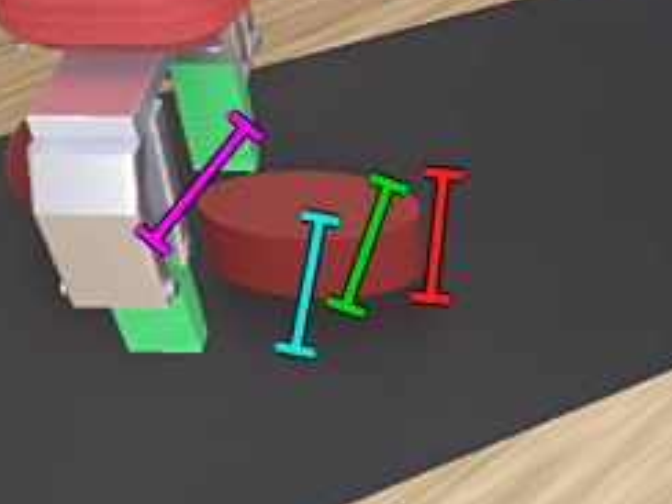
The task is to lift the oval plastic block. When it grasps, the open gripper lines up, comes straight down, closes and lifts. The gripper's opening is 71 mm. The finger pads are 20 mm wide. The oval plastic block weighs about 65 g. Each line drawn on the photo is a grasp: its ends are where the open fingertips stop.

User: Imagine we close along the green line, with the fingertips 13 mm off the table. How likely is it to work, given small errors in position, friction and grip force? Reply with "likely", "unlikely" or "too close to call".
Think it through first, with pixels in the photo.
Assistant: Open fingertips: [345, 307] and [388, 184]
Way in: clear.
The fingers overlap it by 16 mm from their tips.
Width at the pads: 37 mm
Once gripped, the pads press on it about 10° from head-on.
Weight: about 65 g
Center of mass: [313, 234], 21 mm horizontally from the middle of where it's gripped
The pads can hold that.
Answer: likely
